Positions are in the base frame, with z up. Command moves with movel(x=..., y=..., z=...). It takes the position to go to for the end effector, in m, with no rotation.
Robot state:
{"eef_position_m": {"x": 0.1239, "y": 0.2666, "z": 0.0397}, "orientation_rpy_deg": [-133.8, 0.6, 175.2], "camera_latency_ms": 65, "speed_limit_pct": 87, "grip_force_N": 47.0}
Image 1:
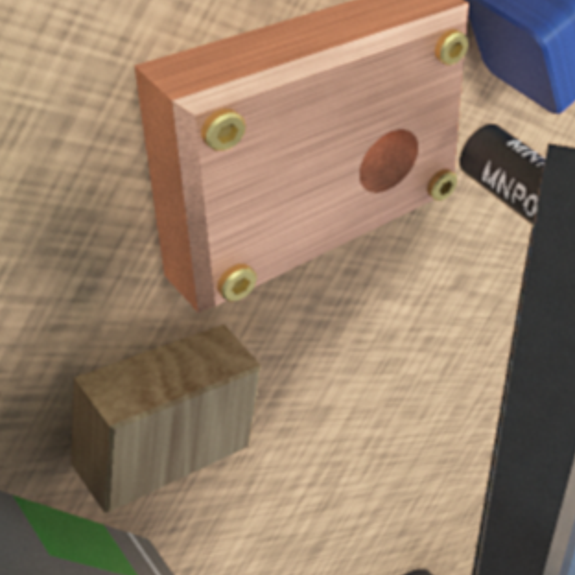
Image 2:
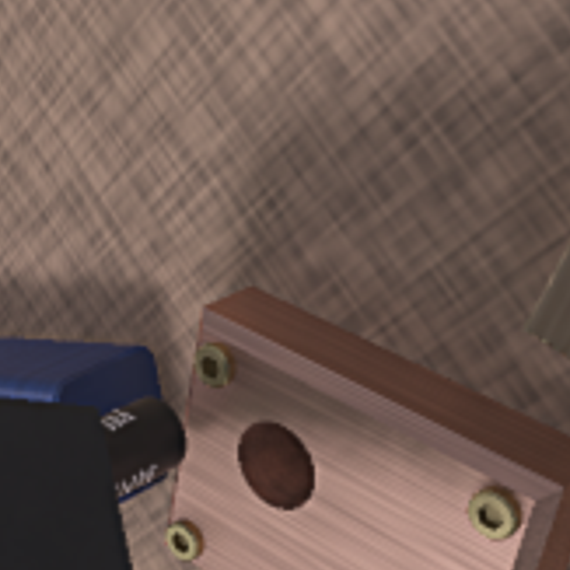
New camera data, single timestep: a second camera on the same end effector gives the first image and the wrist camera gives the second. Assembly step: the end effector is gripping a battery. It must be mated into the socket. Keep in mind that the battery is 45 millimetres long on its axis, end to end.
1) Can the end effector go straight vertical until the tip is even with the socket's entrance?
movel(x=0.1239, y=0.2666, z=0.0334)
